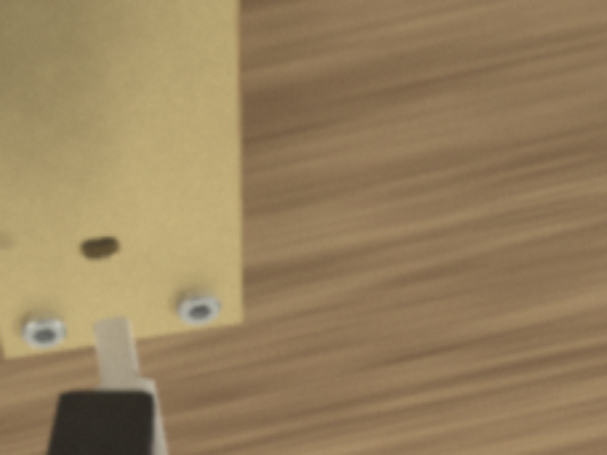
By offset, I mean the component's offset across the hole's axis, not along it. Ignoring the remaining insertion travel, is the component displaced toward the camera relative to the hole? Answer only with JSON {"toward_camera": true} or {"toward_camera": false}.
{"toward_camera": true}

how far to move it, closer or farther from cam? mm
farther, 1 mm
